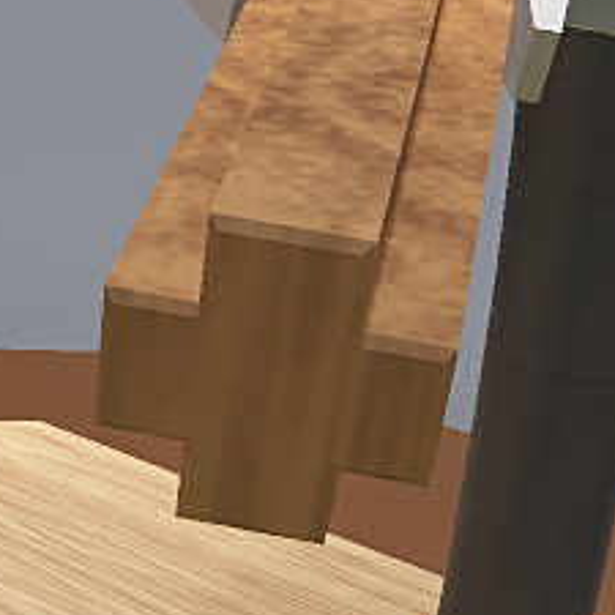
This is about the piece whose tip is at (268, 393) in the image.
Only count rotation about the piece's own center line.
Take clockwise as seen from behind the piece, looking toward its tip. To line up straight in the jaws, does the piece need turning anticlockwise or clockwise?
anticlockwise
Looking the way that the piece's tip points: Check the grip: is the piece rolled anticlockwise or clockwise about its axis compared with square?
clockwise
